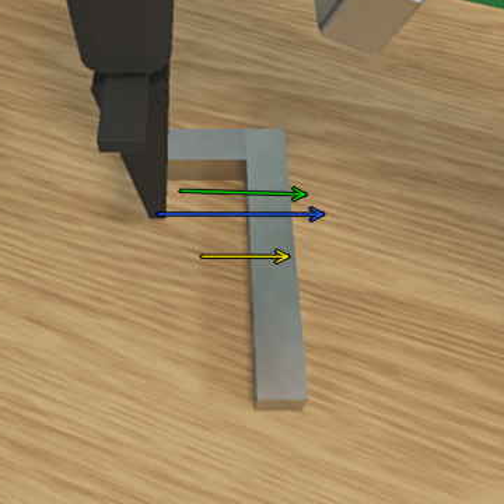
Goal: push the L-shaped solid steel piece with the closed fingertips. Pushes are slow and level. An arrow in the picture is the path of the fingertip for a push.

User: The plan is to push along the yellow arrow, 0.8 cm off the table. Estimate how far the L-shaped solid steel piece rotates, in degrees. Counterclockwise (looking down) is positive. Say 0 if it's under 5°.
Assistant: 15
